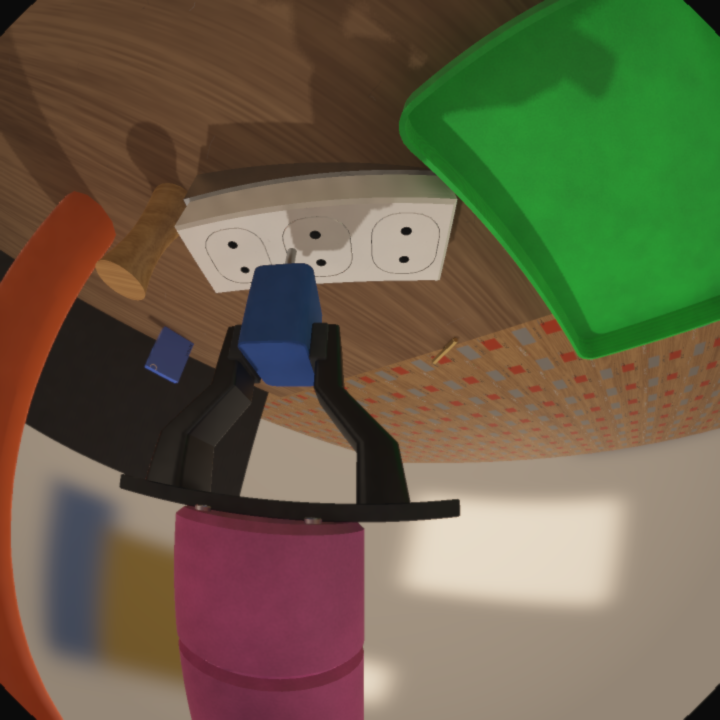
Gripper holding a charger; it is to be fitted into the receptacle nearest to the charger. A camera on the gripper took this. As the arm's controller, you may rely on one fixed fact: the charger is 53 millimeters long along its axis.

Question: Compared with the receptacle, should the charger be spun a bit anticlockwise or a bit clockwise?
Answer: anticlockwise

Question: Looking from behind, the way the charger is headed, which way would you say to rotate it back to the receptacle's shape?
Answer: Counterclockwise.

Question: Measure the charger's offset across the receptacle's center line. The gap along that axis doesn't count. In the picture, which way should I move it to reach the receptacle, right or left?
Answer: right

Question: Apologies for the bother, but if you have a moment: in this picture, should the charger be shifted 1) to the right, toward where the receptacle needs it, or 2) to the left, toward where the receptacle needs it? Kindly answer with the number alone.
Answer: 1

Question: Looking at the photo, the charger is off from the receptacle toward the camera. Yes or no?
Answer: No

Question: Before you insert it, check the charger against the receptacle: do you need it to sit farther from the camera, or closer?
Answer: Closer
